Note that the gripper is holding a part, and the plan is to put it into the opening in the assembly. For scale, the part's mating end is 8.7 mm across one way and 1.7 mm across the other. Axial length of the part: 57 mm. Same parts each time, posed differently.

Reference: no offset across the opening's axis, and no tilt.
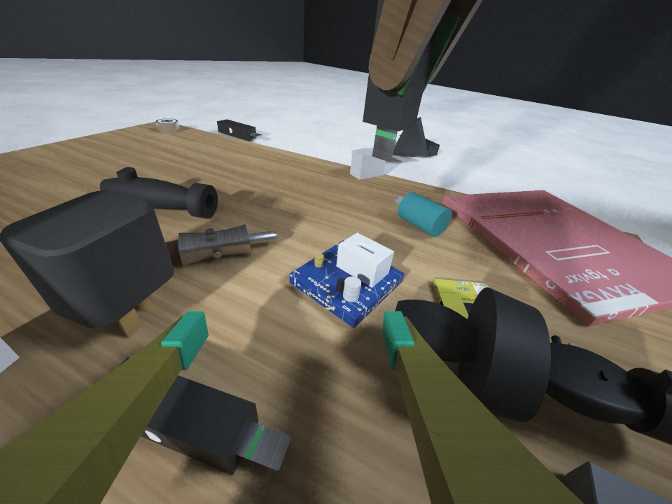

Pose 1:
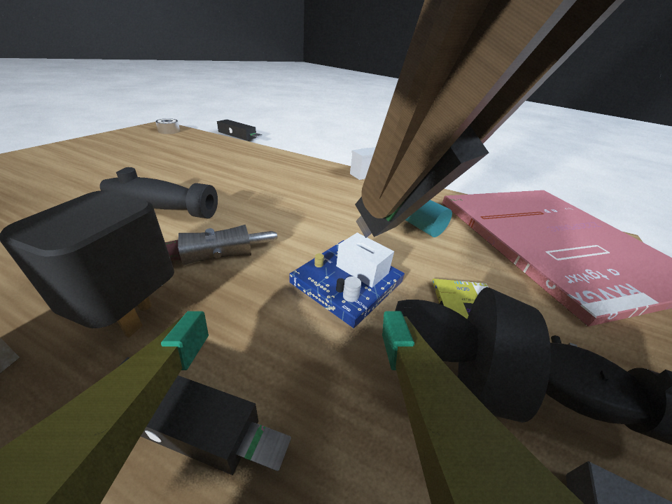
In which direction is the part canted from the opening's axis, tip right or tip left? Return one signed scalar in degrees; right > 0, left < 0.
-21
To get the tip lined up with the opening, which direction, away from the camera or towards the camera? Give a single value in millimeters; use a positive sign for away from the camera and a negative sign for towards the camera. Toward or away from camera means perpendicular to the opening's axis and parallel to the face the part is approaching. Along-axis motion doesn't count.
5.6
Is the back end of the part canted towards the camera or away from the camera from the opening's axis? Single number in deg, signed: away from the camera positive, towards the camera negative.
-28
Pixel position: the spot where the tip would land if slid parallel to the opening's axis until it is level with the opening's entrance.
(358, 253)
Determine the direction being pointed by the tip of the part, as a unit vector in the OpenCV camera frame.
[-0.33, 0.34, 0.88]

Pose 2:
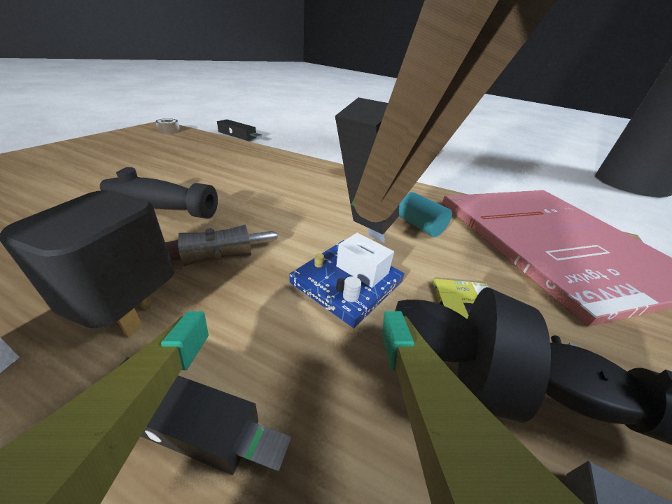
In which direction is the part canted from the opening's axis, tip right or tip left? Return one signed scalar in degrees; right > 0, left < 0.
11
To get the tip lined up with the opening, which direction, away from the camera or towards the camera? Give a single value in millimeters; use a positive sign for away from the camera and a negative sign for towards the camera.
1.8
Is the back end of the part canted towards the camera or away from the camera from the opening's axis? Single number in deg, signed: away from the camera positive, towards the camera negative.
-18
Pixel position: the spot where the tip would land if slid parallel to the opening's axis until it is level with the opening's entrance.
(374, 251)
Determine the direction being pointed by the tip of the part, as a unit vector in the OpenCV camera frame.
[0.18, 0.61, 0.77]

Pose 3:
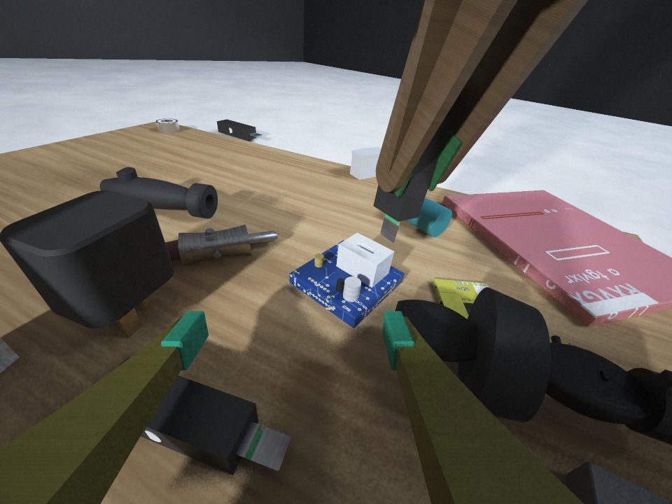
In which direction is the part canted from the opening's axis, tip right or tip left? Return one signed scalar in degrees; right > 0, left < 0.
-3
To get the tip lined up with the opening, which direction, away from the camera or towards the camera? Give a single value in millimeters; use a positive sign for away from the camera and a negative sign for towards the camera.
4.0
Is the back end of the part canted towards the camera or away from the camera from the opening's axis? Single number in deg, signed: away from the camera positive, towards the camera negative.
5
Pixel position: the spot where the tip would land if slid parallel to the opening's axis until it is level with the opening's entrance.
(383, 256)
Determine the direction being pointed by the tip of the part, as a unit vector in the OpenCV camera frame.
[-0.14, 0.83, 0.54]

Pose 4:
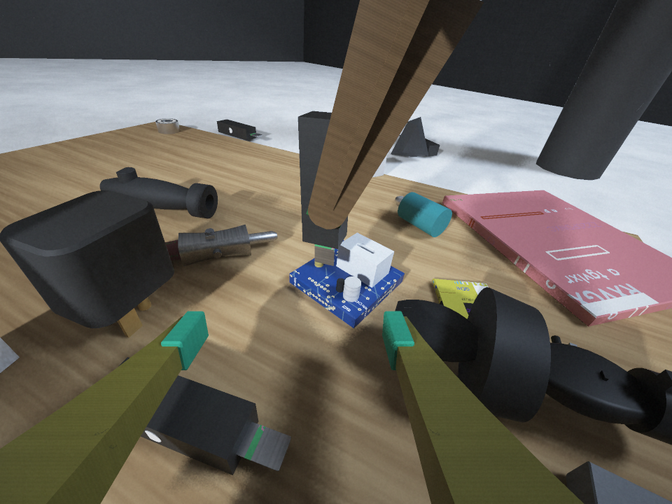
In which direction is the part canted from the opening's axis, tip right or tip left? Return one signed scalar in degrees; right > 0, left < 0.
3
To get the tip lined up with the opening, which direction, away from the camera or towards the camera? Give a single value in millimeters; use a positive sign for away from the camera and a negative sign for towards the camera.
15.6
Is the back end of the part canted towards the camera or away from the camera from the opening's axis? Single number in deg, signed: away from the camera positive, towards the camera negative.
2
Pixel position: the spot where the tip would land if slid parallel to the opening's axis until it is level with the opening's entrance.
(324, 263)
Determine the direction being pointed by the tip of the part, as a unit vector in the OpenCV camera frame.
[-0.02, 0.82, 0.57]

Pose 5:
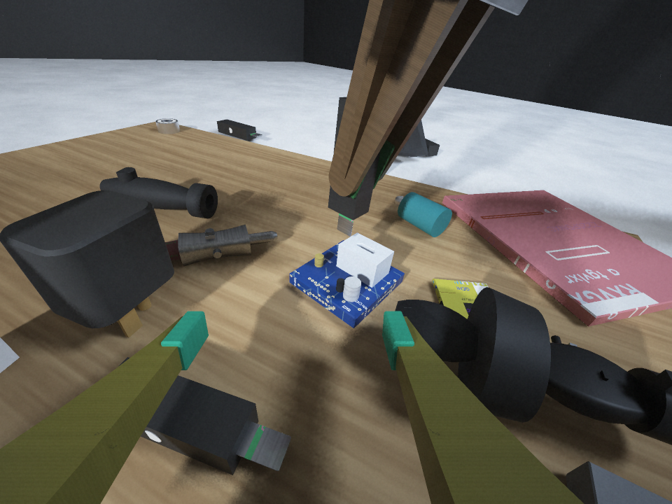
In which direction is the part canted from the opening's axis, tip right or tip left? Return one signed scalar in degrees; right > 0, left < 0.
-1
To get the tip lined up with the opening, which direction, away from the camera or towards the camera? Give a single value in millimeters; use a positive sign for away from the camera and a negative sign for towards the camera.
-6.6
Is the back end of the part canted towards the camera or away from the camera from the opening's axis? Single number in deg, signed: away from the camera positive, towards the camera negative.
0
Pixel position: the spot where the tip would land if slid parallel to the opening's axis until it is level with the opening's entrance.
(344, 236)
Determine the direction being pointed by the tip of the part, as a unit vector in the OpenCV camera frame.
[-0.10, 0.80, 0.60]

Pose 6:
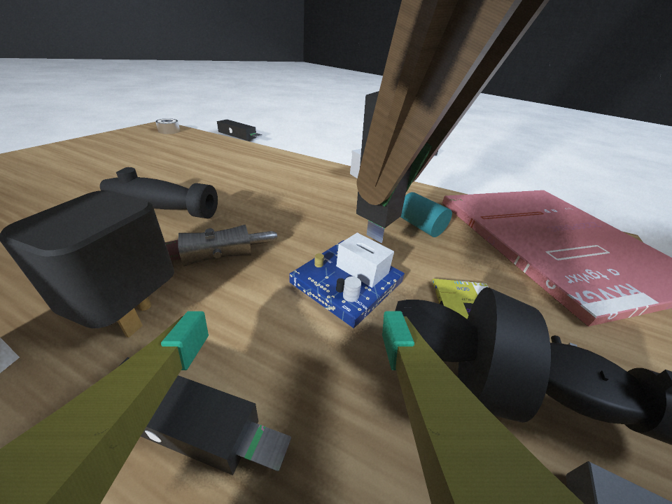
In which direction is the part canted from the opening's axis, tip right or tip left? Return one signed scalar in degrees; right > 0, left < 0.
3
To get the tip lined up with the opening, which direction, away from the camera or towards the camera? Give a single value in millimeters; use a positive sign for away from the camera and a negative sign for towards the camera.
1.5
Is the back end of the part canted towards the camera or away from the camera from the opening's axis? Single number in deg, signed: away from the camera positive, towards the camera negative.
-6
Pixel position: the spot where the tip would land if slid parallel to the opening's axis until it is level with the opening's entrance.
(372, 250)
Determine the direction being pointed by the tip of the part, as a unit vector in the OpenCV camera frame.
[-0.01, 0.75, 0.67]

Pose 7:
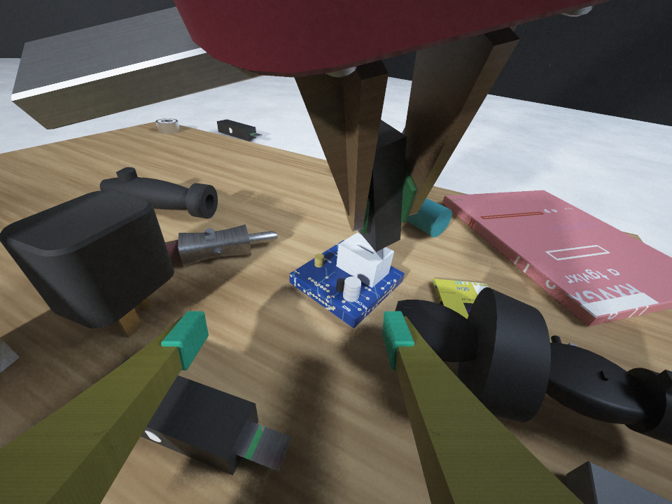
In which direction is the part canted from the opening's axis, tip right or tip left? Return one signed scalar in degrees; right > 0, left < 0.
9
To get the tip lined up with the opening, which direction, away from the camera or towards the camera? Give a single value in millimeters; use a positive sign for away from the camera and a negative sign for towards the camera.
3.7
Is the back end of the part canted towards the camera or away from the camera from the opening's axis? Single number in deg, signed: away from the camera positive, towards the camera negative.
-16
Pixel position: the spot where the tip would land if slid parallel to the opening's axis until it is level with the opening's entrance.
(378, 254)
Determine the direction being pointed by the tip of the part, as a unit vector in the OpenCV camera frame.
[0.14, 0.63, 0.76]
